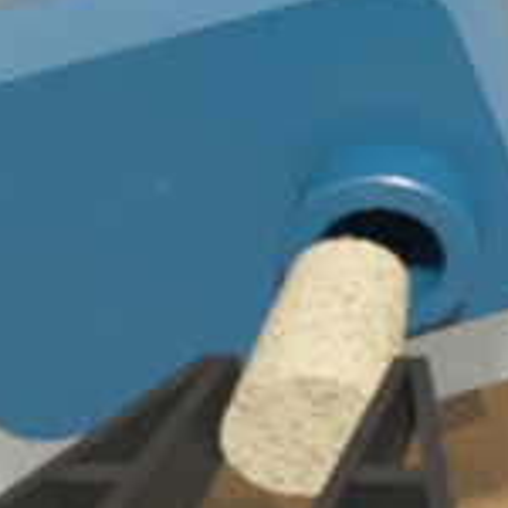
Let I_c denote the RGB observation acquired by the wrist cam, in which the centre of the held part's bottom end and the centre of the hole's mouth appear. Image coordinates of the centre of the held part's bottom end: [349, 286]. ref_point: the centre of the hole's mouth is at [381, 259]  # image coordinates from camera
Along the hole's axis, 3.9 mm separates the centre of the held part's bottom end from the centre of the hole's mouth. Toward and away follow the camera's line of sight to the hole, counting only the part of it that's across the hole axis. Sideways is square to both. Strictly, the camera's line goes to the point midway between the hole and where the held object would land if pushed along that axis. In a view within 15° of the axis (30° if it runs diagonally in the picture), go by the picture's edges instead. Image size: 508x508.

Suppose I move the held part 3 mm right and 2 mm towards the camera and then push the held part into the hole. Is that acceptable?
Yes. It's already straight, so go ahead.
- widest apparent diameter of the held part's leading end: 121 px
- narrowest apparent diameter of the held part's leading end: 91 px
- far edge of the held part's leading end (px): [338, 330]
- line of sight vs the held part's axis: 37 deg
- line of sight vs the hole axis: 36 deg
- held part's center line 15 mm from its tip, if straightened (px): [324, 376]
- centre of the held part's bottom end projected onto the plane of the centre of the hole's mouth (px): [354, 266]
